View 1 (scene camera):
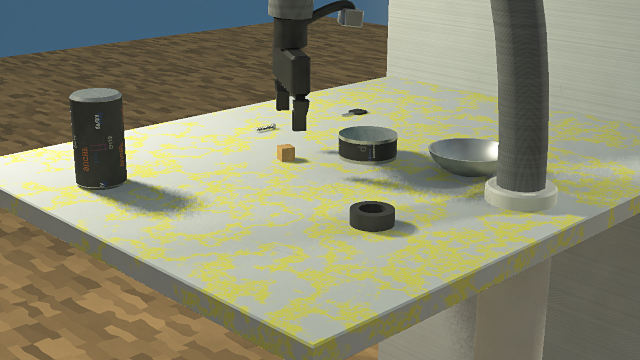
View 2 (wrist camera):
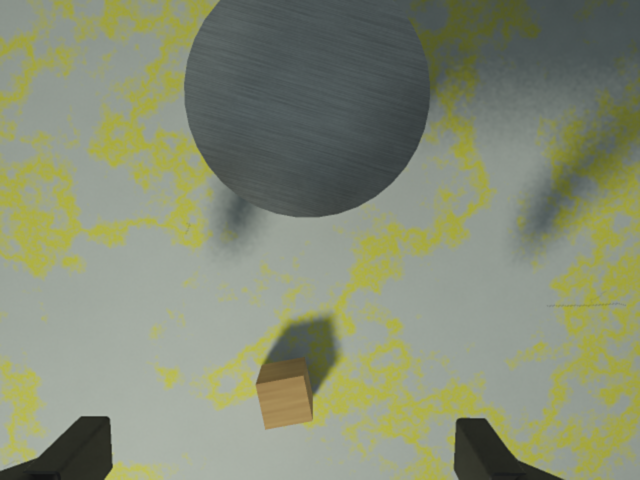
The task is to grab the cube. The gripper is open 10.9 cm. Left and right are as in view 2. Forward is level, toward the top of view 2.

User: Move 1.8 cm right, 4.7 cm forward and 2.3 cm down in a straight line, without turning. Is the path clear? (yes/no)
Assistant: yes
